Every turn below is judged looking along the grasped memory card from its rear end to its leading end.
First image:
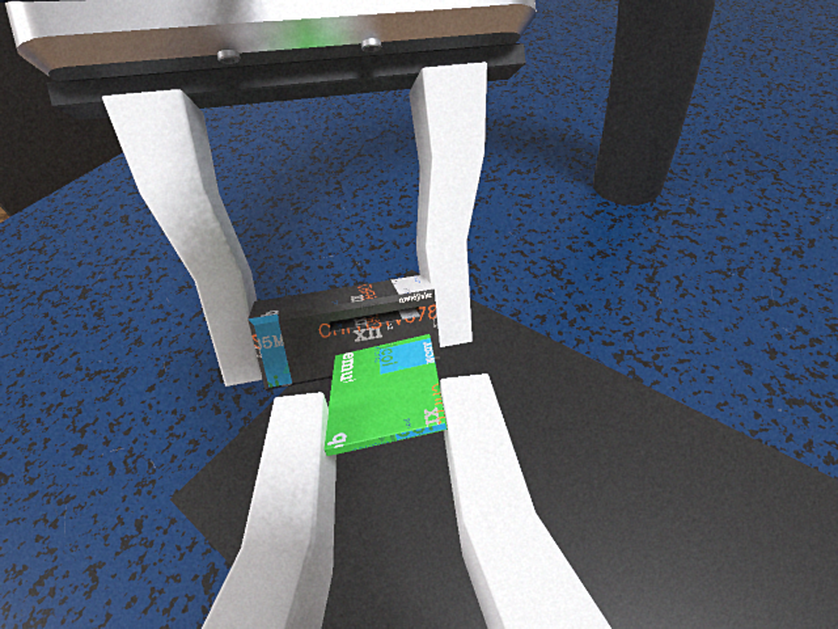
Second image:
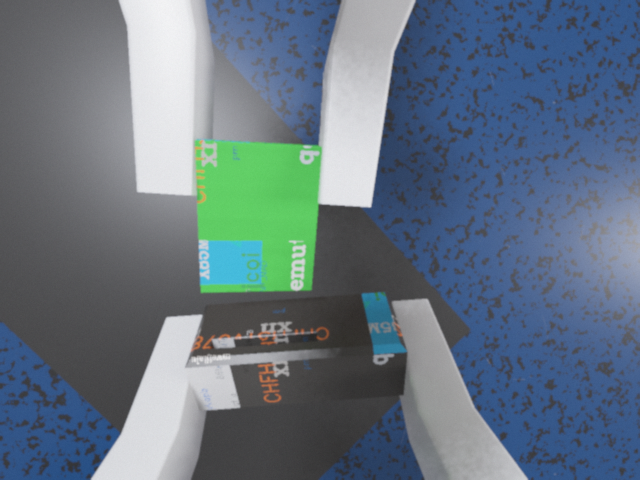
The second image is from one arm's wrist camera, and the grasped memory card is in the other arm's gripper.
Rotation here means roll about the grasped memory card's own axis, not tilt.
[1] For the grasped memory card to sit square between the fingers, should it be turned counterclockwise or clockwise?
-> Clockwise
